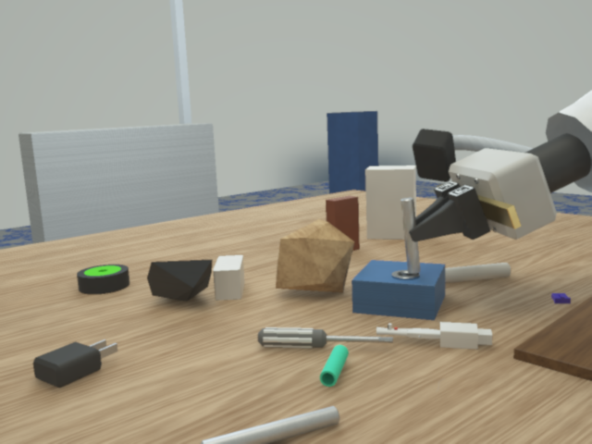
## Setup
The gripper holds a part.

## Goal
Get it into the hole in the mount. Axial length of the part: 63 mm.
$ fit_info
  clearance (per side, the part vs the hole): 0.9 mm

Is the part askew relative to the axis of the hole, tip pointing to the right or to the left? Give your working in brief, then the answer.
Tip at [414, 272]
50 mm back along its center line: [408, 214]
If it were straight, that would be at [413, 214]
The difference has a component of 5.3 px to the left
At about 1.23 px/mm, that's 5.3 / 1.23 = 4.3 mm
Its back end leans asin(4.3 / 50) = 5° that way, so its tip points to the right
Final answer: Right
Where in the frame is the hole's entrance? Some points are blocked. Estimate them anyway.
[405, 273]
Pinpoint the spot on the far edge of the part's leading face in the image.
[414, 270]
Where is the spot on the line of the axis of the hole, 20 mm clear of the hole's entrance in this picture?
[405, 250]
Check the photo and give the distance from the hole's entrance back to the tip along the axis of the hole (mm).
0.6 mm
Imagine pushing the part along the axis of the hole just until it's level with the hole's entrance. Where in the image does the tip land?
[414, 273]
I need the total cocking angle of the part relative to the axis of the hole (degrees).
5 degrees
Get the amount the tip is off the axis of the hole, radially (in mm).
7.6 mm
